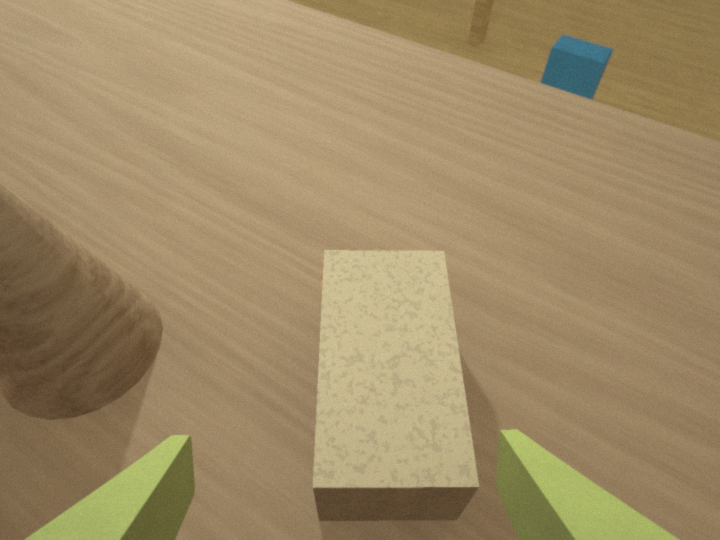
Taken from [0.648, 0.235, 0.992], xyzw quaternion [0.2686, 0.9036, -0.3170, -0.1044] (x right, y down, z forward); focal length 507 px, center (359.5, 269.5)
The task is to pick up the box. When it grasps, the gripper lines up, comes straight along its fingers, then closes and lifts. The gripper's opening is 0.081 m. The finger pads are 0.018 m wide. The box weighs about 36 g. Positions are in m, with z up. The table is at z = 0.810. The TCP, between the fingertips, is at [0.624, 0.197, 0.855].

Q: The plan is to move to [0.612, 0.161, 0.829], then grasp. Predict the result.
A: A finger hits the box on the way in.

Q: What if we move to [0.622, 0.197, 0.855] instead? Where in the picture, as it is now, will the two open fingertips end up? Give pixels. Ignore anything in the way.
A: [202, 457] and [503, 452]

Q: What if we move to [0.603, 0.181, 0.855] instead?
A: [241, 378] and [513, 375]

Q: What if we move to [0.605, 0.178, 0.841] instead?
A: [238, 393] and [490, 389]

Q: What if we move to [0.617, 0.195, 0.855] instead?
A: [215, 442] and [511, 437]
